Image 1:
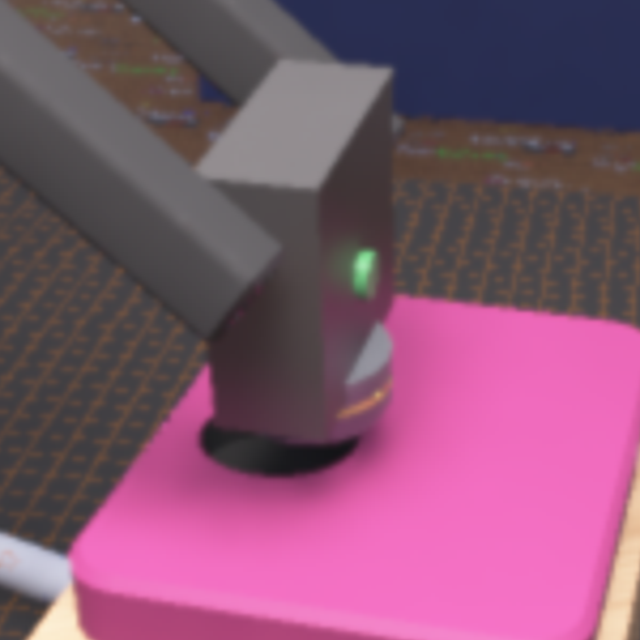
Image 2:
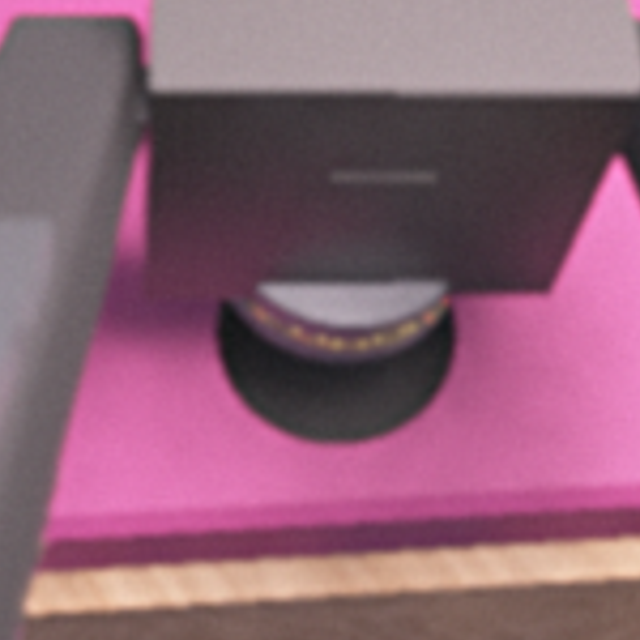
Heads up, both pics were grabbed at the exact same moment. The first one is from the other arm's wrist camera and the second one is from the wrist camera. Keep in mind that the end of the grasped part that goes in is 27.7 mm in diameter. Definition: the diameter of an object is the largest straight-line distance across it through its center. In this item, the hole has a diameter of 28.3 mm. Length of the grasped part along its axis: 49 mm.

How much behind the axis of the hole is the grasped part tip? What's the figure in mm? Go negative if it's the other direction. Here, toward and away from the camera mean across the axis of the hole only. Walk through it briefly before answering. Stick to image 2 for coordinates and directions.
Image 2: lower end at x=337, y=253, hole at x=336, y=330
Image 1: lower end at x=310, y=400, hole at x=279, y=436
Let g be the gap along the axis, d the offset away from image 2's camera, and s the offset to the right in image 2
s ≈ -0.5 mm
In image 2 it looks 8.7 mm out along the axis: 0.43 g + 0.9 d = 8.7
In image 1 it looks 5.8 mm out along the axis: 0.87 g - 0.2 d - 0.44 s = 5.8
Solving: g = 7.8 mm, d = 5.9 mm
Answer: 5.9
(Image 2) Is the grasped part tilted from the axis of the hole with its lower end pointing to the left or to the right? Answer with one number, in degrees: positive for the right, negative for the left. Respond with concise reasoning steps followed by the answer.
Lower end at x=337, y=253
30 mm back along its center line: x=371, y=113
If it were straight, that would be at x=347, y=111
The difference has a component of 24.0 px to the right
At about 10.02 px/mm, that's 24.0 / 10.02 = 2.4 mm
Its top leans asin(2.4 / 30) = 5° that way, so its lower end points to the left
Answer: -5
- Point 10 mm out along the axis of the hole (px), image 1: x=277, y=383
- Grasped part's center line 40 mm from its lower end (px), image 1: x=300, y=175
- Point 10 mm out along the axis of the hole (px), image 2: x=339, y=291
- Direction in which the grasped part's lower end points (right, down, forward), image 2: [-0.13, 0.56, 0.82]
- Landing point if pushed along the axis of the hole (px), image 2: x=335, y=284
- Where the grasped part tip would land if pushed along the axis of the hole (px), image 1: x=311, y=441
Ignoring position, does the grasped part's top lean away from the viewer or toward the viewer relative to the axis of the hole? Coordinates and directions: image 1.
Toward
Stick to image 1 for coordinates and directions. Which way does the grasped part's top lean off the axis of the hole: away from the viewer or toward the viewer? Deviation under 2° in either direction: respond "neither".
Toward
